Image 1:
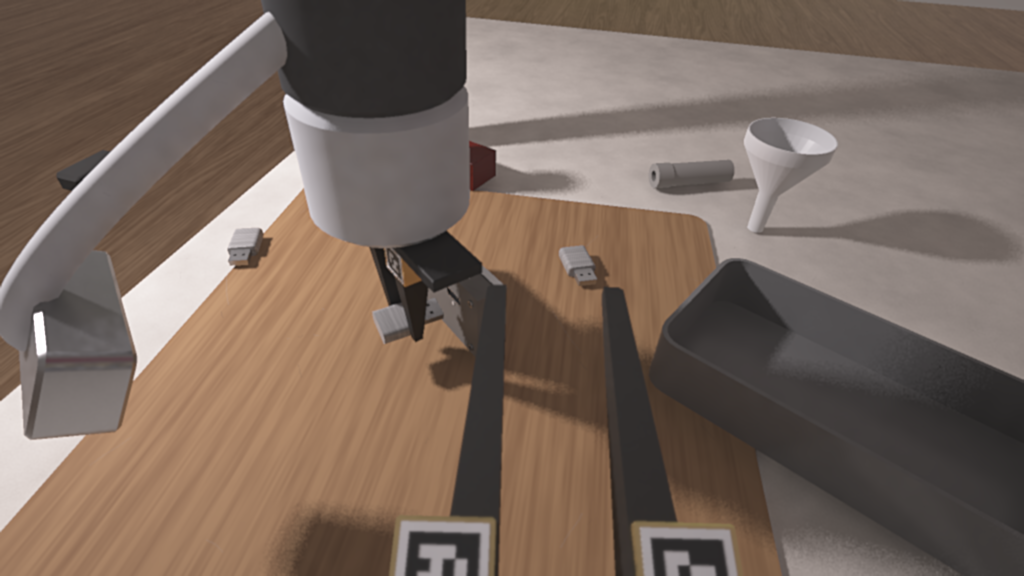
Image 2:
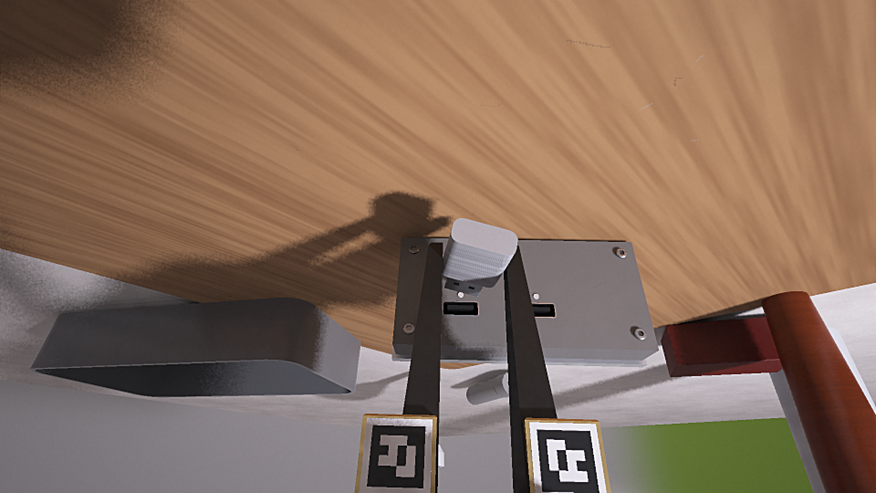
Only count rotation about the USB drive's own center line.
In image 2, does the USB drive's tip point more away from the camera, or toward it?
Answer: away
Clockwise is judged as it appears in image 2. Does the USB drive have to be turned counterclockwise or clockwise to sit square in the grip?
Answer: counterclockwise
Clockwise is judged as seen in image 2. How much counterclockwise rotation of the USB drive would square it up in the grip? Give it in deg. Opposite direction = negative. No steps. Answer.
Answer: 11
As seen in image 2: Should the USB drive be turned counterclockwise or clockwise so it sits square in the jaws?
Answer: counterclockwise
